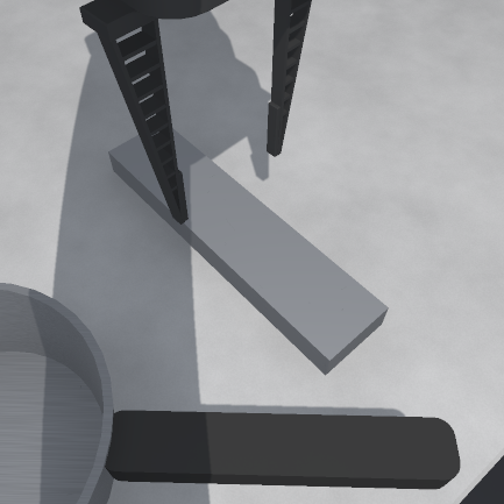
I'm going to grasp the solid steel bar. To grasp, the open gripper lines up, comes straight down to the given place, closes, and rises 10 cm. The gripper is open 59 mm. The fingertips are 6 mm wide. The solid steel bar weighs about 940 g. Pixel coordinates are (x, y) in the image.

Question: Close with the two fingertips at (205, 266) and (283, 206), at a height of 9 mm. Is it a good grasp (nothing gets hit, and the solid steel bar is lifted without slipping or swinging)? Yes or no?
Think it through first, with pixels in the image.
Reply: Way in: clear.
The fingers overlap it by 8 mm from their tips.
Width at the pads: 40 mm
Once gripped, the pads press on it head-on.
Weight: about 940 g
Center of mass: (233, 230), 7 mm horizontally from the middle of where it's gripped
The pads can hold that.
Answer: Yes
